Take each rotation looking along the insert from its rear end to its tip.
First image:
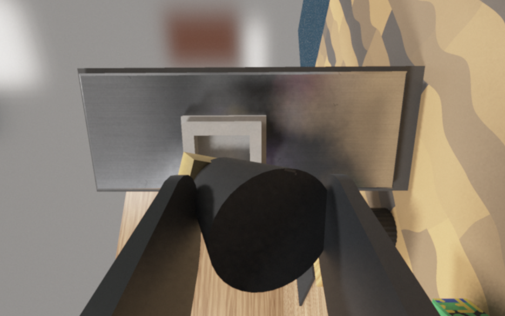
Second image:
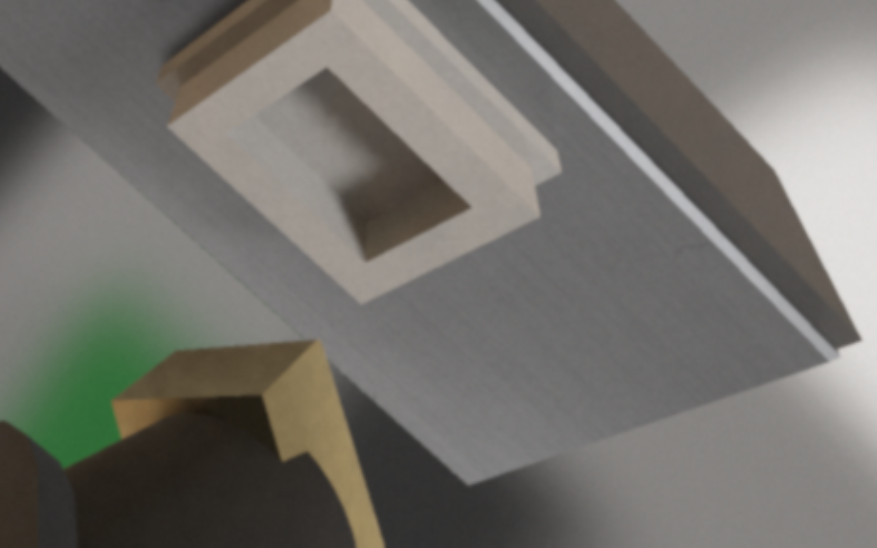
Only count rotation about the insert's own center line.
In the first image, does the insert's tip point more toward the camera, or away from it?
Away

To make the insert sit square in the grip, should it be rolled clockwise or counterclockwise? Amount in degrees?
Counterclockwise, 18°

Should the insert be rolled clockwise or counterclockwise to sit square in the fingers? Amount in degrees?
Counterclockwise, 18°
